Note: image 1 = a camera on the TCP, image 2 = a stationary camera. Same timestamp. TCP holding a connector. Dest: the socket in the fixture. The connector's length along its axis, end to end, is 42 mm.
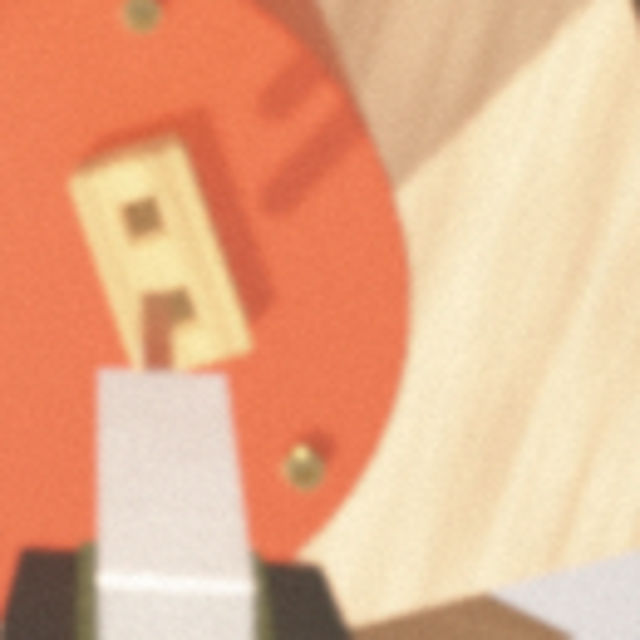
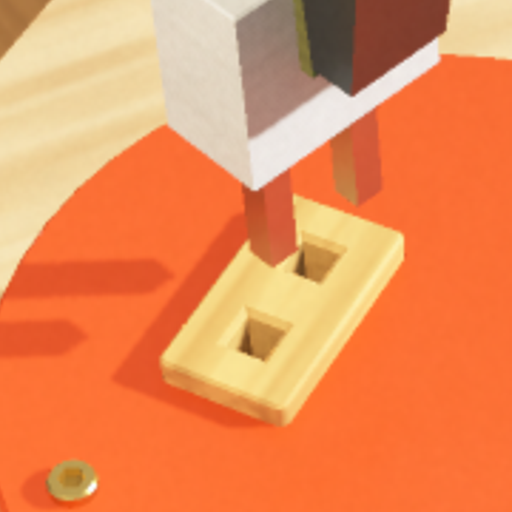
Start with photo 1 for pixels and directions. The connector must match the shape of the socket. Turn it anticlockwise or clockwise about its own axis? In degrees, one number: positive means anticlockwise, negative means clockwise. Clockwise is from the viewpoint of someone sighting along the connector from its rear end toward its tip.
18.7
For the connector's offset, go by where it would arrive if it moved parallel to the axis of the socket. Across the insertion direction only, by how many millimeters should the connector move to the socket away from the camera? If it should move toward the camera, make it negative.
-4 mm
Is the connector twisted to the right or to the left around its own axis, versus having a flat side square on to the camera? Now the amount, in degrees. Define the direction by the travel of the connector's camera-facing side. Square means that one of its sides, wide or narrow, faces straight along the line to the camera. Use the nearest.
2.4 deg right
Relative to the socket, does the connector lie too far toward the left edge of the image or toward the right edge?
It lies too far toward the left edge.
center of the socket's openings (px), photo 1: (161, 265)
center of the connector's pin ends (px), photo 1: (155, 354)
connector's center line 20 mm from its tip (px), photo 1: (164, 502)
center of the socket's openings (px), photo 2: (283, 295)
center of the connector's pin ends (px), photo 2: (316, 220)
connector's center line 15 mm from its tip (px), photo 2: (306, 119)
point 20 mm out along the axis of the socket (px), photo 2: (268, 164)
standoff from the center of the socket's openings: 9 mm
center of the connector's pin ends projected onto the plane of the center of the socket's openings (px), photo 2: (322, 278)
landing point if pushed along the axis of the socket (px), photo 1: (152, 300)
